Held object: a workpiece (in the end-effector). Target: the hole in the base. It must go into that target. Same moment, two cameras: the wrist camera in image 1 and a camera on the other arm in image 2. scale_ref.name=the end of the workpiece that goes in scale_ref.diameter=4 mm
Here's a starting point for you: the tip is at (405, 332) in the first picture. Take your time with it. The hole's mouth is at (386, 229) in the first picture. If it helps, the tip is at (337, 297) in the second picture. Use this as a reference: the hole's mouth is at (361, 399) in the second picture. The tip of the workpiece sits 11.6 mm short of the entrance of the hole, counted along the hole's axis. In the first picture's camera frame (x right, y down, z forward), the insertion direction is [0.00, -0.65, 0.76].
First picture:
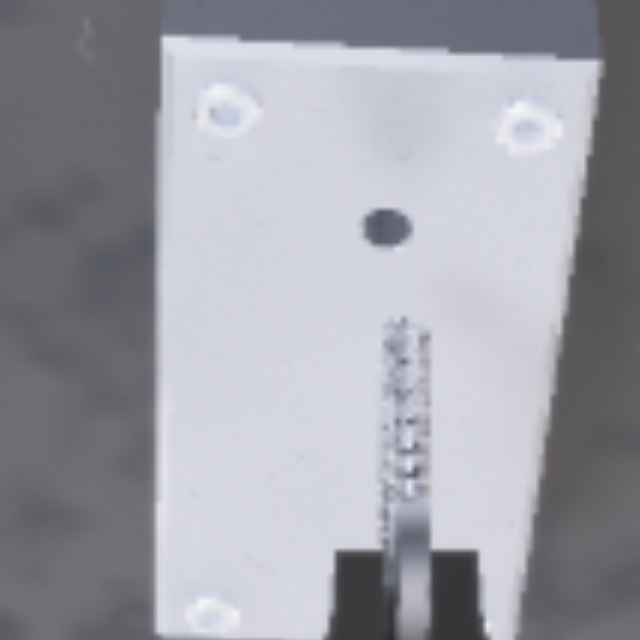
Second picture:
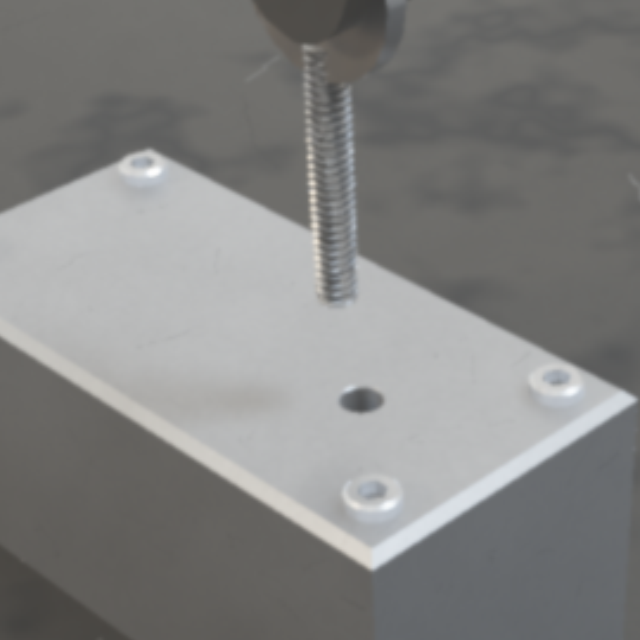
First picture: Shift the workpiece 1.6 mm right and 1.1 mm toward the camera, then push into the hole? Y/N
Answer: No. That move goes the wrong way. Move the workpiece 1.6 mm left and 1.1 mm toward the camera. Then guide it straight in.
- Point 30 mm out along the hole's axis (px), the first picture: (384, 488)
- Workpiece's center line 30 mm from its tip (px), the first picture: (404, 615)
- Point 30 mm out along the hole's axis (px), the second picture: (350, 109)
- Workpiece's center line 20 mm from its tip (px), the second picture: (327, 95)
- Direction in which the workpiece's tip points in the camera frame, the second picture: [0.00, 0.79, 0.61]
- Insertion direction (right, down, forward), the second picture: [0.00, 0.79, 0.61]
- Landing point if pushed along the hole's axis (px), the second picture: (342, 402)
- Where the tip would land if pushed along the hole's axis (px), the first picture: (405, 239)

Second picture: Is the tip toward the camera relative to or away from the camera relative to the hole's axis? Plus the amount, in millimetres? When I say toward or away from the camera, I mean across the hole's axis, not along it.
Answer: Toward, 0.4 mm
